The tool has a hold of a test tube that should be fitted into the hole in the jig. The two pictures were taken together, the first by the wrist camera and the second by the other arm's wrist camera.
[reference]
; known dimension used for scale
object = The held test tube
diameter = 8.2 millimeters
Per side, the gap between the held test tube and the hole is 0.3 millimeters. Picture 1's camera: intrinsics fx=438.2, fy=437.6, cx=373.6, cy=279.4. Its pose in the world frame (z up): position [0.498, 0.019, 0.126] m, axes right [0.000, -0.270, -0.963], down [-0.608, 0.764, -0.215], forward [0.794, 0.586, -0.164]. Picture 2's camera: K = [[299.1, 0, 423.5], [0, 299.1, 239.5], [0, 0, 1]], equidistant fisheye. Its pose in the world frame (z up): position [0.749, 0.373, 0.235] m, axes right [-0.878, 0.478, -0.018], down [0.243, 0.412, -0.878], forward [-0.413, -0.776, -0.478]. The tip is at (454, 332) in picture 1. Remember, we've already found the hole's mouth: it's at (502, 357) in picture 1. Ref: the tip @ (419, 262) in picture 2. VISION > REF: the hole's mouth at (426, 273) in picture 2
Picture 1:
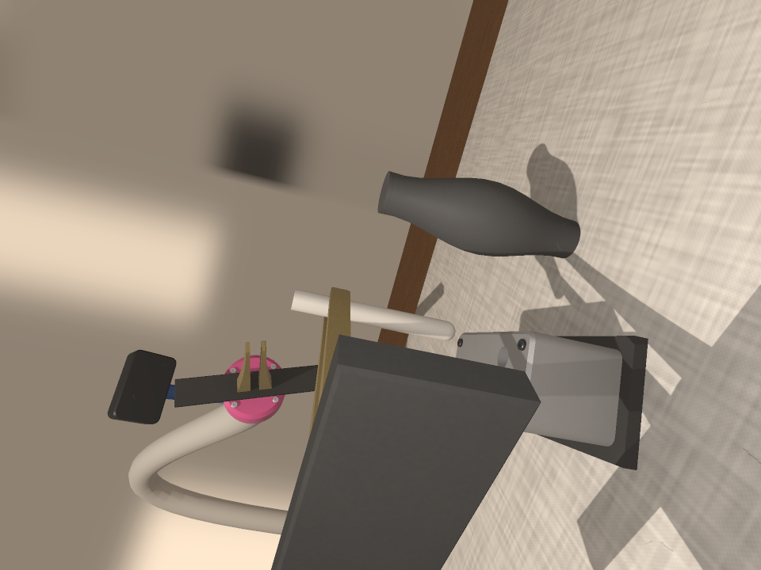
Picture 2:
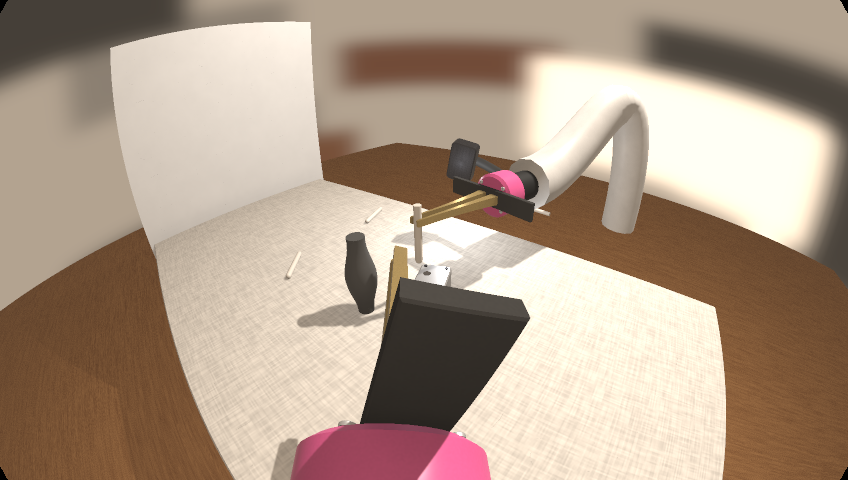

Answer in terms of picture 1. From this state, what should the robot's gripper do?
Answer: Move the test tube 5.8 mm toward the bottom of the picture and 8.6 mm toward the viewer. Then slide it straight in.
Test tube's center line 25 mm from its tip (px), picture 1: (396, 320)
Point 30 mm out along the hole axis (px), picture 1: (431, 343)
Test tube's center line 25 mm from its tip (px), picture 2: (418, 242)
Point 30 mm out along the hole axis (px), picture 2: (426, 250)
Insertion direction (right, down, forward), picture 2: [0.02, 0.88, 0.48]
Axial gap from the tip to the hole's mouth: 18.3 mm
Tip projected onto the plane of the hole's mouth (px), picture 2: (419, 276)
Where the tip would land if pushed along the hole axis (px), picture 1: (495, 341)
